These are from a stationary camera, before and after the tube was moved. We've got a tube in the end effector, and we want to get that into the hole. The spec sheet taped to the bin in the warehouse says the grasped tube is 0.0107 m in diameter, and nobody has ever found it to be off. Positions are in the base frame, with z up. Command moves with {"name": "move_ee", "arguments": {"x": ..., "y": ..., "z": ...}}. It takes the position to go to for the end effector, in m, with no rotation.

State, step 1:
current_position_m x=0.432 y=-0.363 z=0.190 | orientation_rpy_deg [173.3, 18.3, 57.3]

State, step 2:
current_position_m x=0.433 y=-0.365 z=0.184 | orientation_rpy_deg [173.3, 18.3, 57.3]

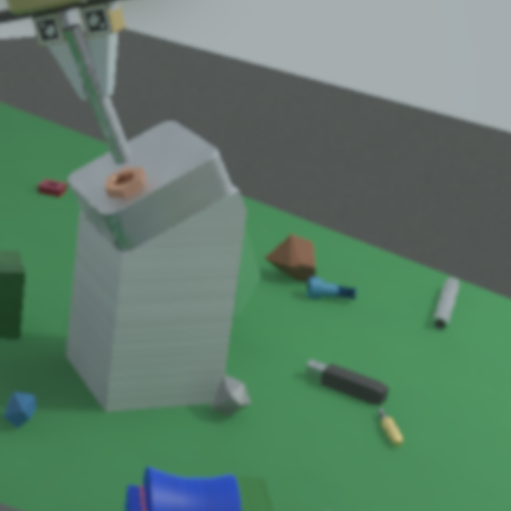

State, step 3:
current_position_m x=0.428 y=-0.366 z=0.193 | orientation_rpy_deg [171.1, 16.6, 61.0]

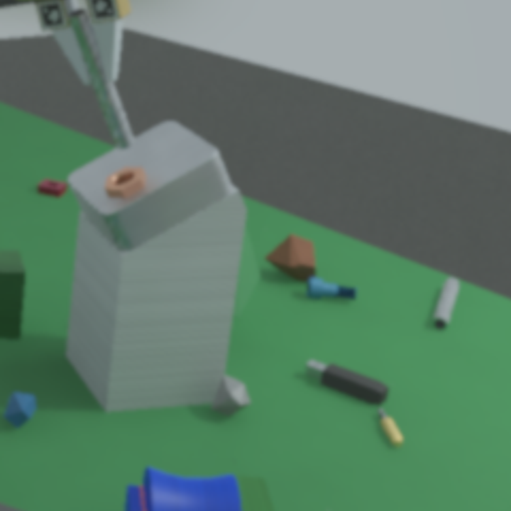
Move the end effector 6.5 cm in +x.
{"name": "move_ee", "arguments": {"x": 0.493, "y": -0.366, "z": 0.193}}
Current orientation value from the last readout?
[171.1, 16.6, 61.0]
